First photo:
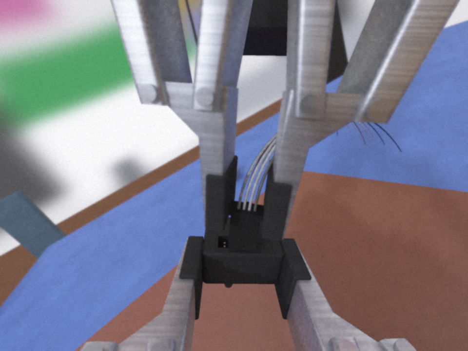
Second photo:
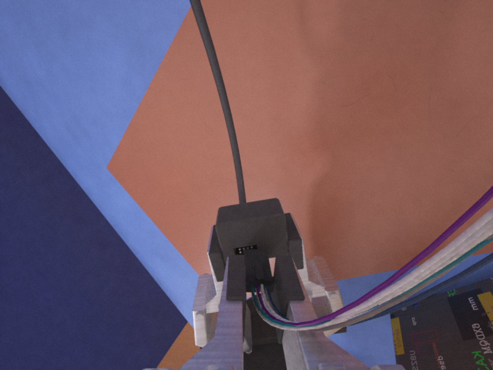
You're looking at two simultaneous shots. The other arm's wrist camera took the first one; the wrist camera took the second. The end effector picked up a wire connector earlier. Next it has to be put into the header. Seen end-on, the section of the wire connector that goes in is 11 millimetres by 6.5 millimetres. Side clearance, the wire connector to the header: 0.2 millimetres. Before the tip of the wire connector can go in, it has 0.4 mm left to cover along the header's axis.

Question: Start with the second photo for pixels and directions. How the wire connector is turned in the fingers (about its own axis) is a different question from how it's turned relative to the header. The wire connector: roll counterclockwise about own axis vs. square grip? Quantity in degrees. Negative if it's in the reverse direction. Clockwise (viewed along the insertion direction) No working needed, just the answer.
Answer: 0

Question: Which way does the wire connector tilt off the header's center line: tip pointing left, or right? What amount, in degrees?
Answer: Left, 1°

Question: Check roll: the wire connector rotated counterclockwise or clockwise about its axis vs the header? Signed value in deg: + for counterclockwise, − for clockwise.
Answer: -12

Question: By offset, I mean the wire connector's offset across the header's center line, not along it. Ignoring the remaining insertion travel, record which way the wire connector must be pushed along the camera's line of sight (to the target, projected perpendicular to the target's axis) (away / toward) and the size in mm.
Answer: Toward, 1 mm

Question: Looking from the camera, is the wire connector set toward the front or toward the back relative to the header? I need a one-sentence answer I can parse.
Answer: It is set toward the back.

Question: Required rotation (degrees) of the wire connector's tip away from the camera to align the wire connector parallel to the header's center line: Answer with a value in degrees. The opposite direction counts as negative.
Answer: 3

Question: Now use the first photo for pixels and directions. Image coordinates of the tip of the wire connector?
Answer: (242, 244)

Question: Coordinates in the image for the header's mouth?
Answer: (231, 241)

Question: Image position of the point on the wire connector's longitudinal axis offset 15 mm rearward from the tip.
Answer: (246, 214)

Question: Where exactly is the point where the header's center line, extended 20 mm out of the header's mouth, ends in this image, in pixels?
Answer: (235, 200)

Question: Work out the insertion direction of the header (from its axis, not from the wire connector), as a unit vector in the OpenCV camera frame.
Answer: [-0.07, 0.92, 0.40]

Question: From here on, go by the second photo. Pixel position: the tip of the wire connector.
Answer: (255, 253)

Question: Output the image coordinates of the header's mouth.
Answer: (246, 252)

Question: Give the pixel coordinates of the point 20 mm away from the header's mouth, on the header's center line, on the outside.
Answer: (247, 286)

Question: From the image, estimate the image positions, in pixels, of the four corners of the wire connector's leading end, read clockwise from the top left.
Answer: (244, 249), (266, 248), (265, 258), (243, 258)

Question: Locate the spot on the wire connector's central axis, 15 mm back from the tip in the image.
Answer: (258, 280)

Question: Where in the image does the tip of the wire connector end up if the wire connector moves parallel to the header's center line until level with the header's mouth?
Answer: (255, 253)

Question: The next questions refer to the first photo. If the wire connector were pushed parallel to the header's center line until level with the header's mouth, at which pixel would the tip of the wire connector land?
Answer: (242, 245)
